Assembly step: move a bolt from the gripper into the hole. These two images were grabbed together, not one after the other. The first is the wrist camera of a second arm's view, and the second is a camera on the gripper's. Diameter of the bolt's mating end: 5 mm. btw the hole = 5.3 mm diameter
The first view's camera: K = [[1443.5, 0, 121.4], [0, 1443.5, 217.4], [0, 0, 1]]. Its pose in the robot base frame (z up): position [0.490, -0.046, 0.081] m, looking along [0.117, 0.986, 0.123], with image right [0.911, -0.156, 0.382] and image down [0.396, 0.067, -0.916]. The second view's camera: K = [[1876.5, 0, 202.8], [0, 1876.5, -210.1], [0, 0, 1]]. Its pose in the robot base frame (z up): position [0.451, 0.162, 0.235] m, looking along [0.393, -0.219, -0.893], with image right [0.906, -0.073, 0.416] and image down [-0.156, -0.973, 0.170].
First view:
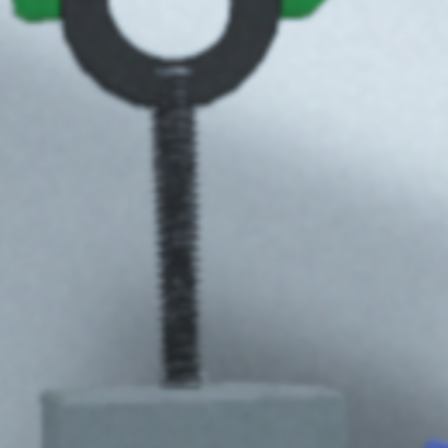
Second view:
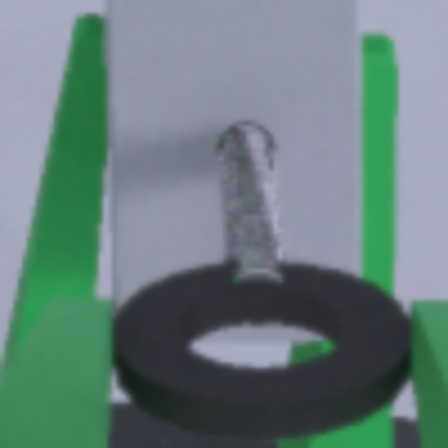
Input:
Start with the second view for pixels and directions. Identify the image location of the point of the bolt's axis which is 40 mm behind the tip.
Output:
[263, 358]
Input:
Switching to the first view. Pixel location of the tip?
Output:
[182, 386]
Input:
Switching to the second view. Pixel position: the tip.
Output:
[246, 149]
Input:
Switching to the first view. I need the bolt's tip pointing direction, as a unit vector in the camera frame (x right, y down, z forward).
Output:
[0.03, 1.00, -0.09]
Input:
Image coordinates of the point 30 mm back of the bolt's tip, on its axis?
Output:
[172, 78]
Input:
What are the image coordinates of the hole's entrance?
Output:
[182, 388]
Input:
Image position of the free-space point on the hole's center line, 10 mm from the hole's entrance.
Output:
[178, 284]
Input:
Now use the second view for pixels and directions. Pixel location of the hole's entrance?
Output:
[246, 148]
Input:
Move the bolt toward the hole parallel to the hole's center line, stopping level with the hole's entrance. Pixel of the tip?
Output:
[246, 149]
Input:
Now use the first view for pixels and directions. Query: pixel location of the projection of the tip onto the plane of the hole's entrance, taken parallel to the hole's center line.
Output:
[182, 388]
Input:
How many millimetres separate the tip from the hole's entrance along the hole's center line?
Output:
0.2 mm
